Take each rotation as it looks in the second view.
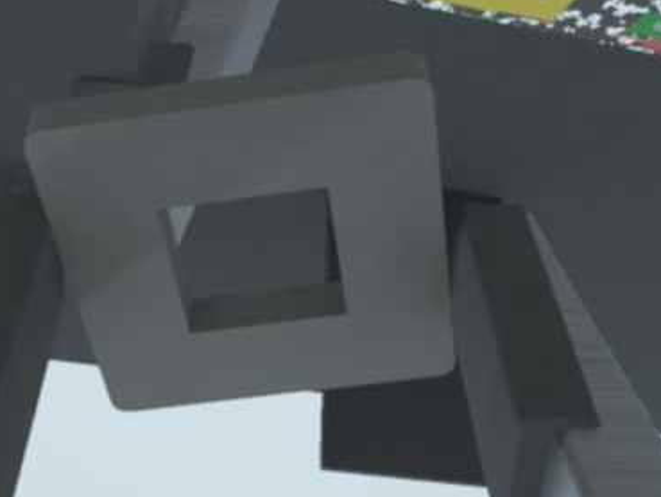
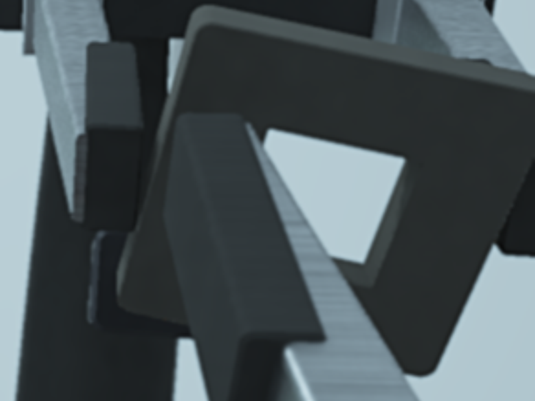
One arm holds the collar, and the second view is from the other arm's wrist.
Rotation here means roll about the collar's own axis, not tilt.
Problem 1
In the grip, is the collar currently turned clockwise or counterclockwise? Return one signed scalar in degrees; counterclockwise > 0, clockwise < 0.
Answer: -10.0
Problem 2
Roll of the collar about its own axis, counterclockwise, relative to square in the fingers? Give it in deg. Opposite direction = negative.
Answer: -10.0
